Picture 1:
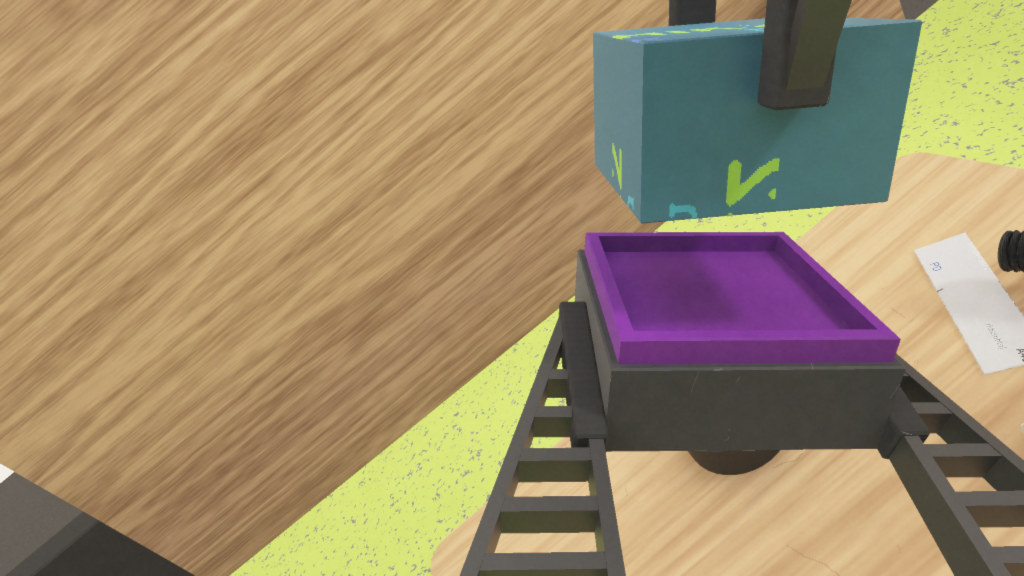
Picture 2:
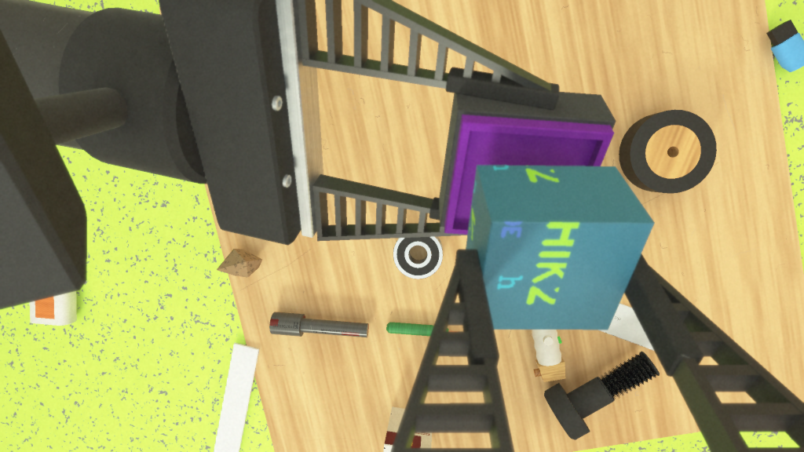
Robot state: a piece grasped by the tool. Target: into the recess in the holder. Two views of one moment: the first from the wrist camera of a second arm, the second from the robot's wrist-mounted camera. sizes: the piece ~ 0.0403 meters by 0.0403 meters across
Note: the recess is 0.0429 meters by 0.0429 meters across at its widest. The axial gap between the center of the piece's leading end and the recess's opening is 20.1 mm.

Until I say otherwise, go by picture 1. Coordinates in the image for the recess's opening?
(717,275)
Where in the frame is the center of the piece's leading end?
(718,181)
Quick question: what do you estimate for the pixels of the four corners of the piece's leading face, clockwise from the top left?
(594,165), (775,150), (887,202), (640,224)
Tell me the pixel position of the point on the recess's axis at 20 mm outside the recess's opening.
(733,181)
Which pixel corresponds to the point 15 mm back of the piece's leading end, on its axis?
(724,99)
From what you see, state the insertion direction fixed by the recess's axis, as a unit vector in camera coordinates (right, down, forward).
[0.00, 0.89, 0.46]
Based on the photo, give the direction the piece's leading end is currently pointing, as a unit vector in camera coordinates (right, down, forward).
[0.07, 0.91, 0.42]
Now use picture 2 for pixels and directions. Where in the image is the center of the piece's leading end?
(533,220)
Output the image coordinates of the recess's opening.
(521,188)
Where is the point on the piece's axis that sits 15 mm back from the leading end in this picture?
(544,252)
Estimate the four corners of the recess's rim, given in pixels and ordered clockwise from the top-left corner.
(469,130), (603,140), (564,237), (452,229)
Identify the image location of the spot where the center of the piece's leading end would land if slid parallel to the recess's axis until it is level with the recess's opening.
(523,181)
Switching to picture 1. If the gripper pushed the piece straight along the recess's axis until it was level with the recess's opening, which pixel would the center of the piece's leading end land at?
(703,275)
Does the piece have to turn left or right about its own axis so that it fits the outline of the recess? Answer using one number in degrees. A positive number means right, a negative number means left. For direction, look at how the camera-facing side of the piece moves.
-2.4
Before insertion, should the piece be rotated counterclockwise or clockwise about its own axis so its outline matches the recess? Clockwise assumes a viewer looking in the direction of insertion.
Clockwise
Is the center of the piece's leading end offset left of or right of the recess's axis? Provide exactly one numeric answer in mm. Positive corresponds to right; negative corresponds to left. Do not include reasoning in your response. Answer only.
-2.7
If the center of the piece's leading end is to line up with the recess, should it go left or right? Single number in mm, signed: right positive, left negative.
+2.7
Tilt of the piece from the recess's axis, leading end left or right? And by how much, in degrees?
4.9° right
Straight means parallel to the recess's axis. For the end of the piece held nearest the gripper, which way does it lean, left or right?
left
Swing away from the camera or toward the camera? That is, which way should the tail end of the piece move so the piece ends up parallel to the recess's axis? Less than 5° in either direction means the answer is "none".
none
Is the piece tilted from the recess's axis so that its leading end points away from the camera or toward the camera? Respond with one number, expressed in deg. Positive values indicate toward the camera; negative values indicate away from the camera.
+1.0
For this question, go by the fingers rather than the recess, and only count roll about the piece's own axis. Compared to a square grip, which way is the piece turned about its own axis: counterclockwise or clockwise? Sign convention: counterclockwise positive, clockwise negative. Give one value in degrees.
0.0
